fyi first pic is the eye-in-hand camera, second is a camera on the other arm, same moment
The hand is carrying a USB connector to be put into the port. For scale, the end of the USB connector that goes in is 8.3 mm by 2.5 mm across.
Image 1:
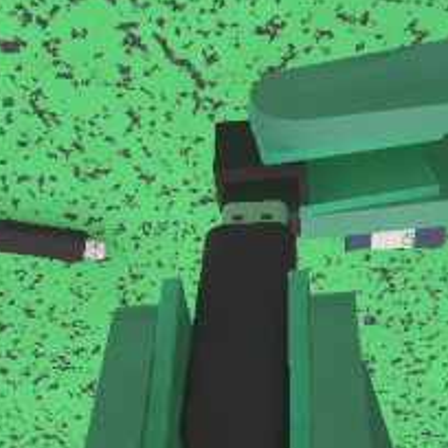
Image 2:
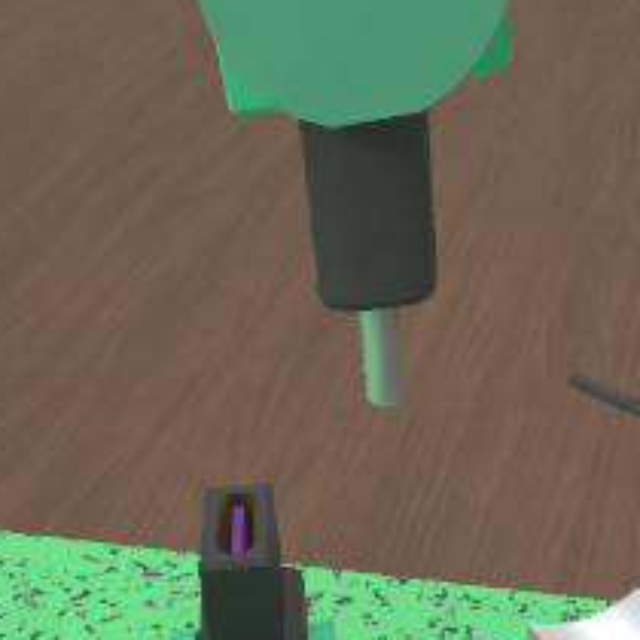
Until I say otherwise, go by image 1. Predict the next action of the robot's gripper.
Swing the USB connector's tail end 3 deg right, pivoting on its tip. Move the USB connector 1.0 mm right and 11.4 mm away from the camera. Then push it straight in.
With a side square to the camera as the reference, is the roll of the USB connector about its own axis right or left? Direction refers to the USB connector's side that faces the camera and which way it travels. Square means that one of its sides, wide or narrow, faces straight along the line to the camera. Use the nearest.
left
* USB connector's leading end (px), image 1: [254, 208]
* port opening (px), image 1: [262, 227]
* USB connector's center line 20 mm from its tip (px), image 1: [245, 320]
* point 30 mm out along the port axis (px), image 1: [263, 382]
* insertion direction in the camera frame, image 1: [-0.03, -0.68, 0.73]
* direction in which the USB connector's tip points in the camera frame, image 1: [0.02, -0.70, 0.71]
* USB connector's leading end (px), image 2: [384, 382]
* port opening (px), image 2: [236, 521]
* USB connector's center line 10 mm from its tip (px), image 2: [371, 234]
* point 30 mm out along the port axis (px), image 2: [171, 85]
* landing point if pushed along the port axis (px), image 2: [391, 509]
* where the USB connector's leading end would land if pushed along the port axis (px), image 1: [254, 162]
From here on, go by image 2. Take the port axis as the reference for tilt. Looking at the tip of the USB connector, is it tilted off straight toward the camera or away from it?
Toward
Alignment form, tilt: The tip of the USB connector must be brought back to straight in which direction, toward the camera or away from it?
The tip must be brought back 3° away from the camera.
